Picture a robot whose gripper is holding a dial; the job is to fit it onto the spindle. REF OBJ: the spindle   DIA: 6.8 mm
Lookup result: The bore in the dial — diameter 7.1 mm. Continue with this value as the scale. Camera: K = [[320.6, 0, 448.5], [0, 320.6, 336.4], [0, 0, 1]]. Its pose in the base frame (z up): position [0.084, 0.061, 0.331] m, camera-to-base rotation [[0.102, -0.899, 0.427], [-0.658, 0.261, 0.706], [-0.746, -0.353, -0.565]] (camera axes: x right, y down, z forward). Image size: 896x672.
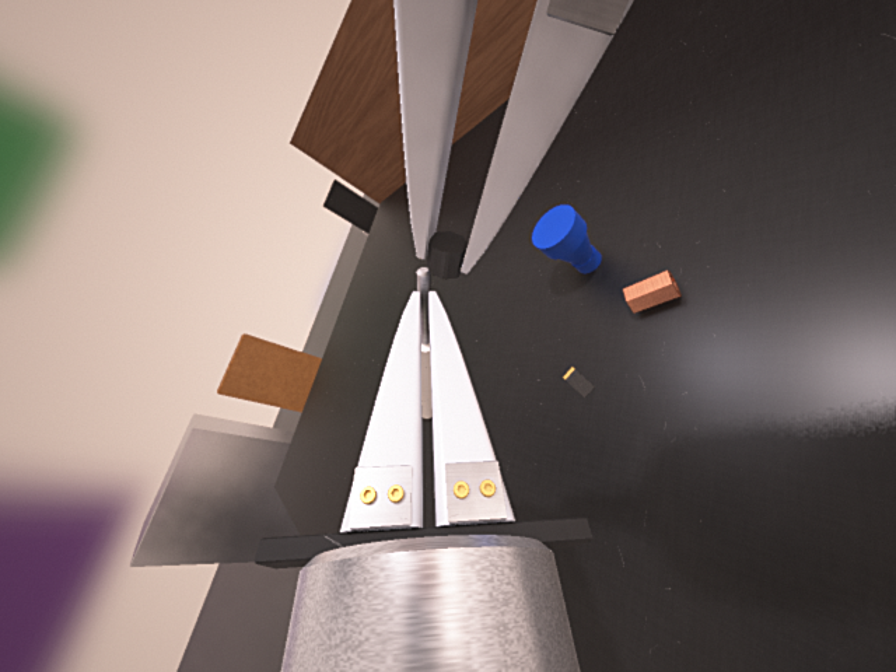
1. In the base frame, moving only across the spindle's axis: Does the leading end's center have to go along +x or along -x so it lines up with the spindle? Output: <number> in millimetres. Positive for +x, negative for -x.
-1.3

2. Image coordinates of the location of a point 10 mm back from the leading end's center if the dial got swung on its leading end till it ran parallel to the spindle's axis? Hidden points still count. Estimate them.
[445, 249]

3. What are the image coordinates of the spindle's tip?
[423, 269]

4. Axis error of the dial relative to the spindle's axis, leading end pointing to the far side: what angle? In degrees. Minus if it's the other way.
1.7

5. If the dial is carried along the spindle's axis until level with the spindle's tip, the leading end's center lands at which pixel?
[444, 270]

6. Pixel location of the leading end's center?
[444, 268]

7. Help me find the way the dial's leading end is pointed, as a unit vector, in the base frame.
[-0.26, 0.79, -0.56]

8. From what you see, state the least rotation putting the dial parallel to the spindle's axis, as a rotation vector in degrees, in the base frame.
[-5, 0, 2]

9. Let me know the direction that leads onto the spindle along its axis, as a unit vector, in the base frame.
[-0.28, 0.73, -0.63]

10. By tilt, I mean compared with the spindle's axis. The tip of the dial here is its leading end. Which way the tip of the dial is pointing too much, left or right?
It points too much to the left.

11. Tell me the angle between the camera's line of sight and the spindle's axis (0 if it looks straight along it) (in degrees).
53.1

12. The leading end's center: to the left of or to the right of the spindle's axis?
right

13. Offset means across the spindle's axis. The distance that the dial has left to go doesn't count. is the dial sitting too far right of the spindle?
yes

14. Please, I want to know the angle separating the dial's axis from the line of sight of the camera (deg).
52.2

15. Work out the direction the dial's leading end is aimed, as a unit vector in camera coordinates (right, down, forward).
[-0.13, 0.63, 0.76]
